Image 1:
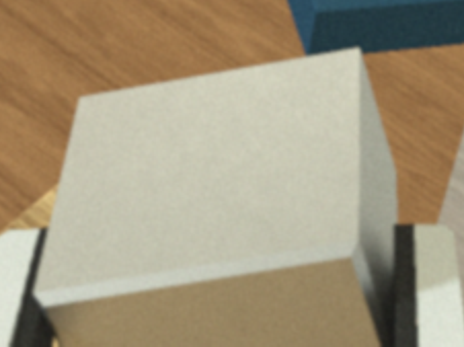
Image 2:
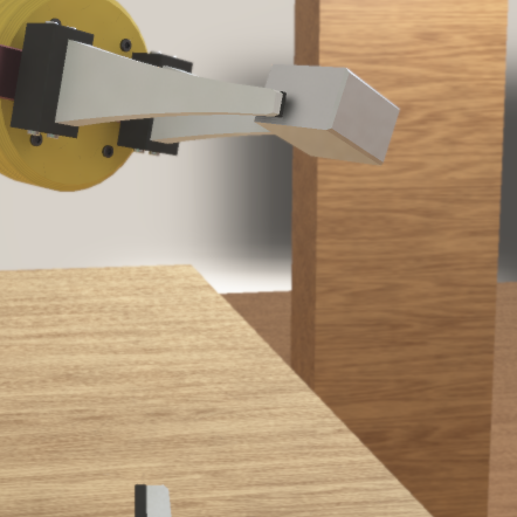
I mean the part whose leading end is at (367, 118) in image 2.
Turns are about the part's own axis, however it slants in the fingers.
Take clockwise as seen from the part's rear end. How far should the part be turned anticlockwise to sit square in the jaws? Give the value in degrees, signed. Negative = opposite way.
-12

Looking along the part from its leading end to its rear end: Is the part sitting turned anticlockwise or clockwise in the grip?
Clockwise

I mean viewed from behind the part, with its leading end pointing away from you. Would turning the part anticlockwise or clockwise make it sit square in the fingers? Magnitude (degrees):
12° clockwise
